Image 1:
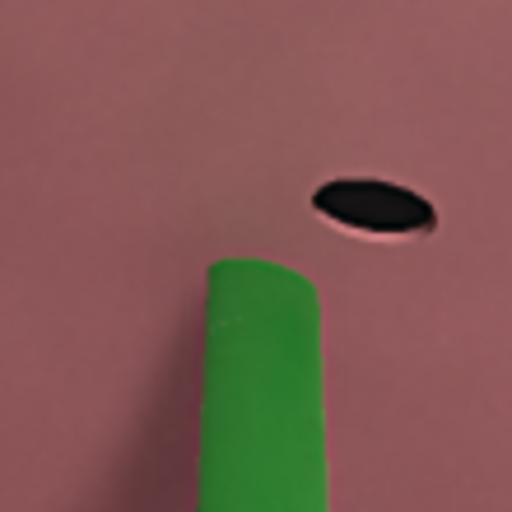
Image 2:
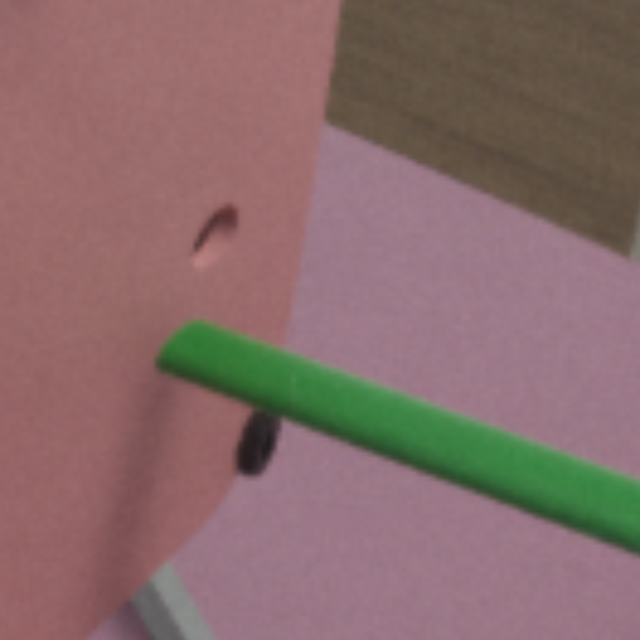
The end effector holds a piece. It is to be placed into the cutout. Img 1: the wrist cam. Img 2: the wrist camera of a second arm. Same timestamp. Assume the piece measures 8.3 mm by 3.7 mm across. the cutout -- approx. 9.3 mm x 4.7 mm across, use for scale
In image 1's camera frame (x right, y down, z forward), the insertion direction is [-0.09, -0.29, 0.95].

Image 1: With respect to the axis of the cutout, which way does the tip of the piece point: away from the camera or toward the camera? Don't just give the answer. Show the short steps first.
If it were straight, the piece would be seen about 25° from end-on
It's seen about 23° from end-on
Its rear end leans 25 - 23 = 2° toward the camera, so its tip points away from the camera
Answer: Away
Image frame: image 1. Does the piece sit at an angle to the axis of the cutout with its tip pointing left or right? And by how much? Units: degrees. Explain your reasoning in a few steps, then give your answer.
Tip at (263, 285)
30 mm back along its center line: (263, 479)
If it were straight, that would be at (306, 488)
The difference has a component of 38.8 px left
At about 16.24 px/mm, that's 38.8 / 16.24 = 2.4 mm
Its rear end leans asin(2.4 / 30) = 5° that way, so its tip points right
Answer: 5 degrees right
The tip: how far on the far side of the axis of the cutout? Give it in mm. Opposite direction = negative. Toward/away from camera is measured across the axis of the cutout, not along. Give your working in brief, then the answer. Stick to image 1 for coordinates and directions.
Image 1: tip at (263, 285), cutout at (374, 211)
Image 2: tip at (182, 345), cutout at (216, 236)
Let g be the gap along the axis, d the offset away from image 1's camera, and s the offset to the right in image 1
s ≈ -9.0 mm
In image 1 it looks 2.6 mm out along the axis: 0.41 g + 0.91 d + 0.05 s = 2.6
In image 2 it looks -0.1 mm out along the axis: 0.95 g + 0.25 d + 0.21 s = -0.1
Solving: g = 1.1 mm, d = 2.8 mm
Answer: 2.8
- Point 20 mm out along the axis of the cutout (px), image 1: (412, 332)
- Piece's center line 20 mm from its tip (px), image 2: (414, 433)
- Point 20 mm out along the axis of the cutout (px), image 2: (452, 305)
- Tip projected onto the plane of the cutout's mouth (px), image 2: (169, 341)
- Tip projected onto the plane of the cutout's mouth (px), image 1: (262, 278)
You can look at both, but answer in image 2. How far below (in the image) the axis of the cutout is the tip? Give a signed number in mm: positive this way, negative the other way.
8.9
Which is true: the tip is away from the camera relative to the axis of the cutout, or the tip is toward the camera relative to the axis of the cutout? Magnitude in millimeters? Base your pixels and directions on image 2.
3.2 mm toward
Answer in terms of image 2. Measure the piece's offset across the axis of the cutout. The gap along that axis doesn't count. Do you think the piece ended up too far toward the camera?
Yes
